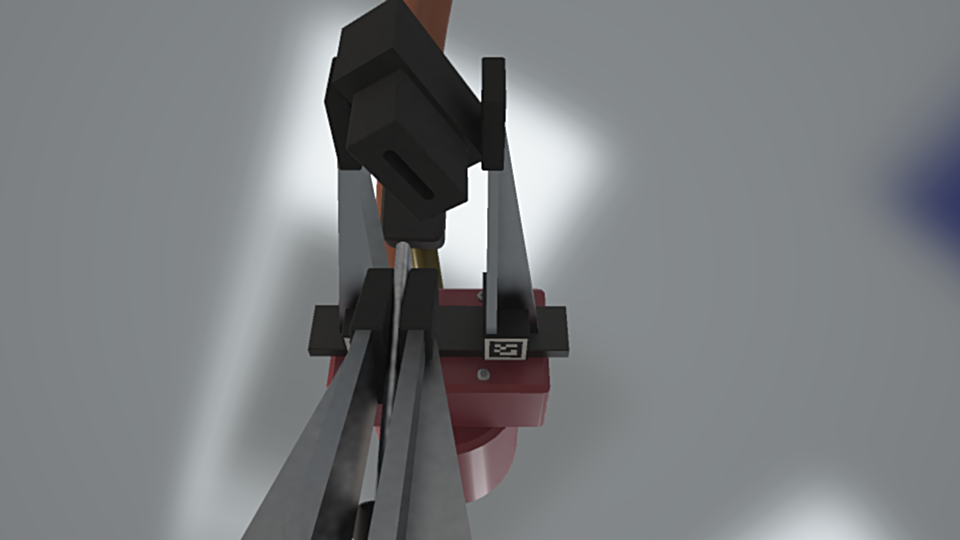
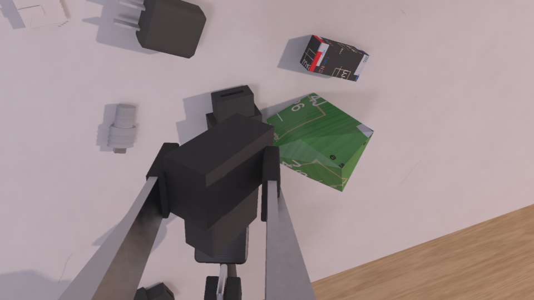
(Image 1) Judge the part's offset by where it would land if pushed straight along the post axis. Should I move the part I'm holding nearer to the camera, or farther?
I should move it farther.

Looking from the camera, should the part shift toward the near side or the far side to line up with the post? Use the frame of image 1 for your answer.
Far side

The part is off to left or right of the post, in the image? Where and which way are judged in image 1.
Left

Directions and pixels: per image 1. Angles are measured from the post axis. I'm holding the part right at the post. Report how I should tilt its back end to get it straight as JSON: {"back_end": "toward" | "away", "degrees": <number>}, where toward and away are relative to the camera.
{"back_end": "toward", "degrees": 4}

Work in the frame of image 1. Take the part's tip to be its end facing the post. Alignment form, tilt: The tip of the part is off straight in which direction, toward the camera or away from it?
The tip is off straight by 4° toward the camera.

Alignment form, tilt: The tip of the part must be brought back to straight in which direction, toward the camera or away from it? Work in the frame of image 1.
The tip must be brought back 4° away from the camera.
